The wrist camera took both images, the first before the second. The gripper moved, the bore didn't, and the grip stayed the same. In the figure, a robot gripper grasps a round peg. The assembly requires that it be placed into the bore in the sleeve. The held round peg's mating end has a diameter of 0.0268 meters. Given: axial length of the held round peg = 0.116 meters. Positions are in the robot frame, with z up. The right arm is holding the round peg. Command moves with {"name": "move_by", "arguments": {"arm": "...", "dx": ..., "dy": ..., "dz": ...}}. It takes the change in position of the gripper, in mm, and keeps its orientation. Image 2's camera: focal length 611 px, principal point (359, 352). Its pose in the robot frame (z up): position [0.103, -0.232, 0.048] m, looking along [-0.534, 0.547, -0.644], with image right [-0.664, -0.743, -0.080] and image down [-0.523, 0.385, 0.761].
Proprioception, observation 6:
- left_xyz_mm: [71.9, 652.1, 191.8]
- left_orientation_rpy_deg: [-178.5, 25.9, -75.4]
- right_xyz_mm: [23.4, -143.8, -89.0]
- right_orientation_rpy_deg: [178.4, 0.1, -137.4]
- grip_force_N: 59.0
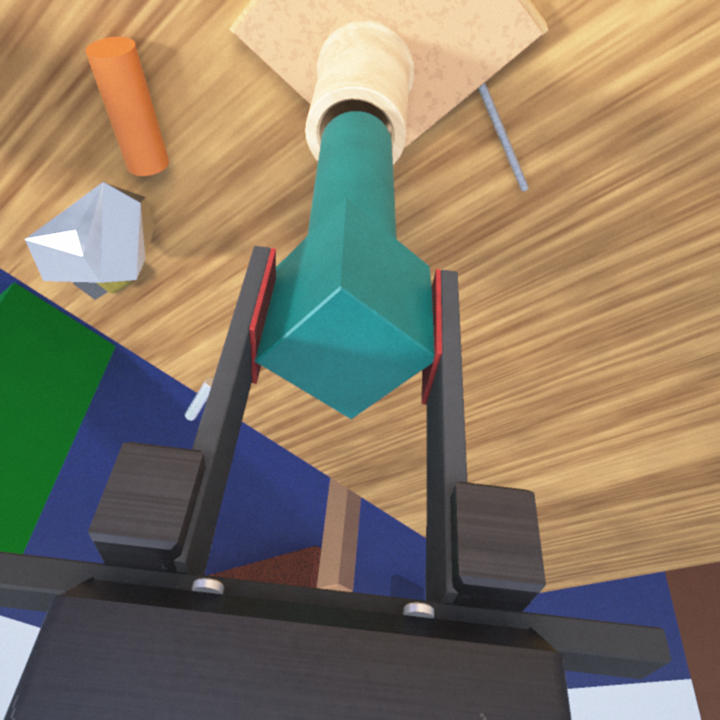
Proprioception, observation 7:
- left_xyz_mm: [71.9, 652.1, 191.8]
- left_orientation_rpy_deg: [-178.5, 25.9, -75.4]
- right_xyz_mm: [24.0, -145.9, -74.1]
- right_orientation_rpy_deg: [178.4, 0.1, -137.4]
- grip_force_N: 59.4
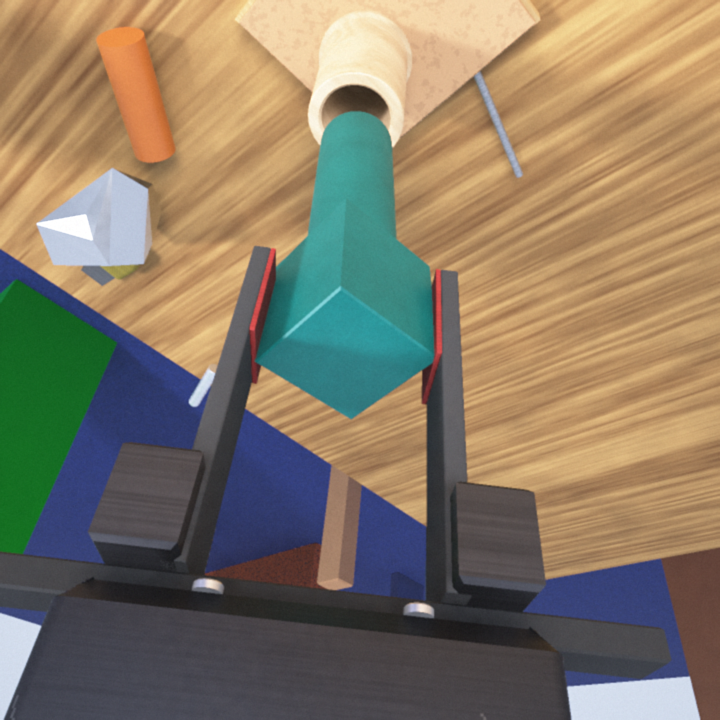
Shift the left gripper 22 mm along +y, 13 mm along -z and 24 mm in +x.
{"name": "move_by", "arguments": {"arm": "left", "dx": 24.0, "dy": 22.0, "dz": -13.0}}

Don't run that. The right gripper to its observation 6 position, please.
{"name": "move_by", "arguments": {"arm": "right", "dx": -0.6, "dy": 2.1, "dz": -14.9}}
